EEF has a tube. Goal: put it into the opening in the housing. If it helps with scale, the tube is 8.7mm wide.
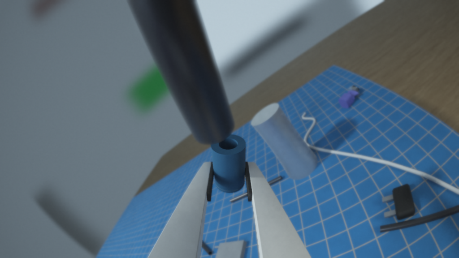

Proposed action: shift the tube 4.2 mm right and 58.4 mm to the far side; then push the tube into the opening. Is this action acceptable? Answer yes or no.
No. Tilt the tube's tail end 12.2 deg right and 14.3 deg to the far side, pivoting on its tip. Then make that move, and slide it straight in.
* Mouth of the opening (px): x=228, y=143
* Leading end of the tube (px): x=213, y=127
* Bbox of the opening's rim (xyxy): [218, 138, 237, 149]
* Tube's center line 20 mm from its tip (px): x=174, y=33
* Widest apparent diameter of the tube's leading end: 43 px
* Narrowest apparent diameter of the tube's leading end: 29 px
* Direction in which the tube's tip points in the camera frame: [0.23, 0.67, 0.70]

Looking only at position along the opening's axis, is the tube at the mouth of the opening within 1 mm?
No
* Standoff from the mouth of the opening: 46.3 mm
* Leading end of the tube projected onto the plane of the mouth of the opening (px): x=224, y=234
